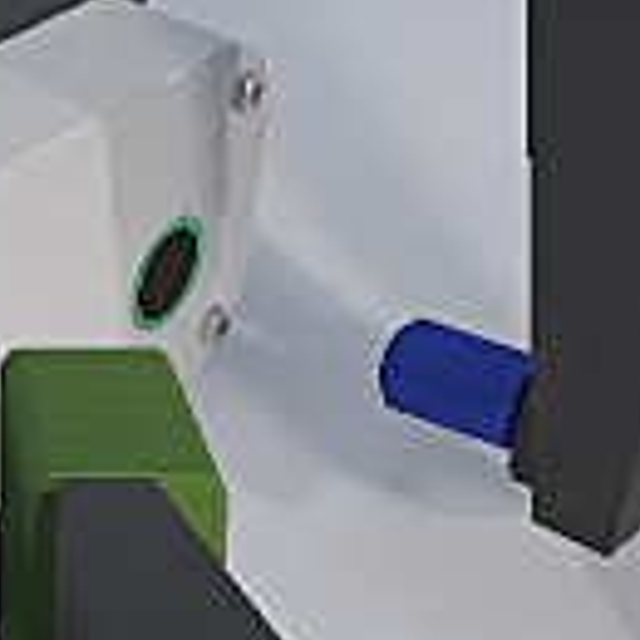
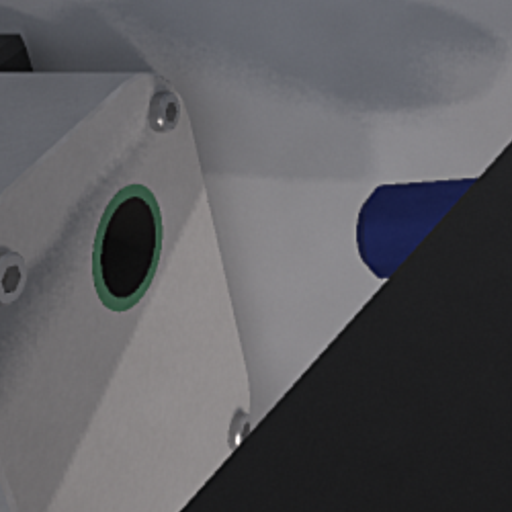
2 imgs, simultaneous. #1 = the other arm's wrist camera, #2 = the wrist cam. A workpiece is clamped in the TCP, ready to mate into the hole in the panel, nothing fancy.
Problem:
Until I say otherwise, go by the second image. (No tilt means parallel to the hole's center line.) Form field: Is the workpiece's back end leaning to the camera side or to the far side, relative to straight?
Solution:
The back end leans 5° to the camera side.
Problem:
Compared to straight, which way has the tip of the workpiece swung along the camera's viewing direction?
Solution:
Away from the camera
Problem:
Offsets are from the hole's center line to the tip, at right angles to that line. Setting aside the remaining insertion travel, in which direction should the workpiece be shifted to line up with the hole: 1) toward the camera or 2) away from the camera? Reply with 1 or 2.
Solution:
2
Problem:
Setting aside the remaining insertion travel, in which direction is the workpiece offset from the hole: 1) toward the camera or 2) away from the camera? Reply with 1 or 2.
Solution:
1
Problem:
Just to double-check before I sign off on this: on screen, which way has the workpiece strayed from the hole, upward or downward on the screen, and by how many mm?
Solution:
Upward, 1.4 mm
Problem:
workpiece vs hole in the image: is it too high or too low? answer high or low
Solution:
high
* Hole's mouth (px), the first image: [167, 273]
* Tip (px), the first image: [393, 358]
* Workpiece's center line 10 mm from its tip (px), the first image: [497, 394]
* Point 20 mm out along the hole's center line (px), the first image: [347, 354]
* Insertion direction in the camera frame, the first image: [-0.74, -0.41, 0.54]
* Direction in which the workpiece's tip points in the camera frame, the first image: [-0.81, -0.34, 0.48]
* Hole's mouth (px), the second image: [129, 246]
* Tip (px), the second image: [369, 232]
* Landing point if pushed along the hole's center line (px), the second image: [123, 232]
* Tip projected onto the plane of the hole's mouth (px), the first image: [179, 263]
